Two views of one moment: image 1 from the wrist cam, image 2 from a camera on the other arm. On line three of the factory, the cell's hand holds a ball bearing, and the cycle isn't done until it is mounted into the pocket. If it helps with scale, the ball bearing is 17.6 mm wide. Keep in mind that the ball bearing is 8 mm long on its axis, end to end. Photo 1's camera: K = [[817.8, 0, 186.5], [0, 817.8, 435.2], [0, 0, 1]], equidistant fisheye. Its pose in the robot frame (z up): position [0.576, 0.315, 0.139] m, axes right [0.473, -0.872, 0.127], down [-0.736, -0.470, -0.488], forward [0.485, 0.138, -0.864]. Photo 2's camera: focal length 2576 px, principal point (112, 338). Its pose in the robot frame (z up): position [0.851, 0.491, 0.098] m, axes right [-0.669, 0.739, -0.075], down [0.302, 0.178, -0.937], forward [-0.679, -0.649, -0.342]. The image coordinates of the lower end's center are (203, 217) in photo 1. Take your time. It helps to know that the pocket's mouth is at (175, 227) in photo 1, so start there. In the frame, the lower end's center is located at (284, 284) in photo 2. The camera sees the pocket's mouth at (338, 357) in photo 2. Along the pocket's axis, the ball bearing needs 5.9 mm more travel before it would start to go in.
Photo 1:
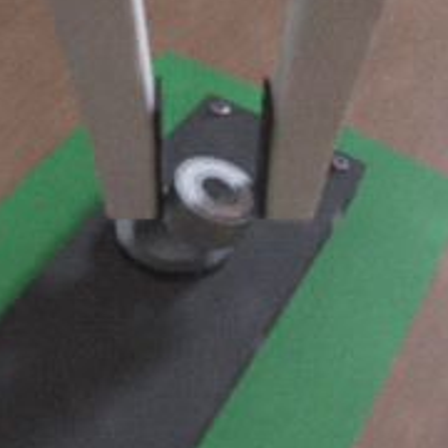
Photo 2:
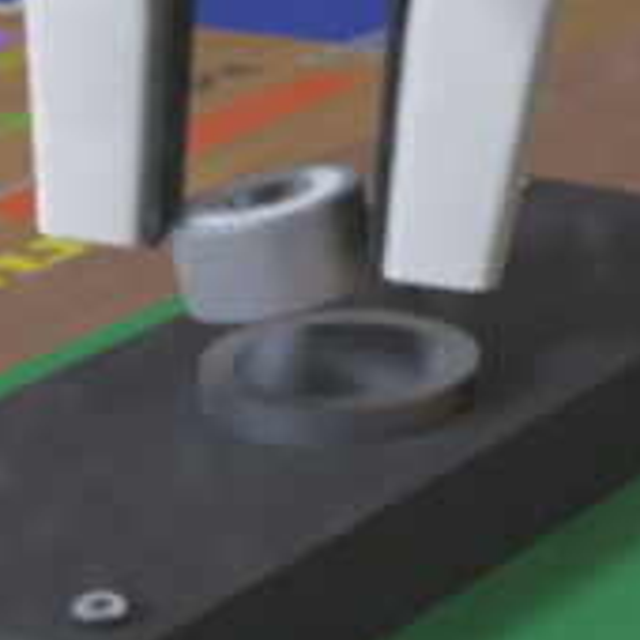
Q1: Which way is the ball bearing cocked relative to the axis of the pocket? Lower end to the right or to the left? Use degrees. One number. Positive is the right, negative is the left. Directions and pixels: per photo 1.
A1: -10.7
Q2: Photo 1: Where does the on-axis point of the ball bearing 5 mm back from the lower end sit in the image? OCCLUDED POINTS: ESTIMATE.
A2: (211, 200)
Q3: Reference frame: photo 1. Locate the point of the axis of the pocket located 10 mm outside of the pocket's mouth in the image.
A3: (181, 192)
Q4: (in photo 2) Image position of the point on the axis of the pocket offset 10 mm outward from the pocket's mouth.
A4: (333, 248)
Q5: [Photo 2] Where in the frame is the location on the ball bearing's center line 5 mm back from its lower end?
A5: (271, 231)
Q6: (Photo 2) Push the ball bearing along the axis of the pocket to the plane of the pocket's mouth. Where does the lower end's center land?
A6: (287, 347)
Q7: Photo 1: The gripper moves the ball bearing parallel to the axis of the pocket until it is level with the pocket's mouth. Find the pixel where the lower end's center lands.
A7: (199, 237)
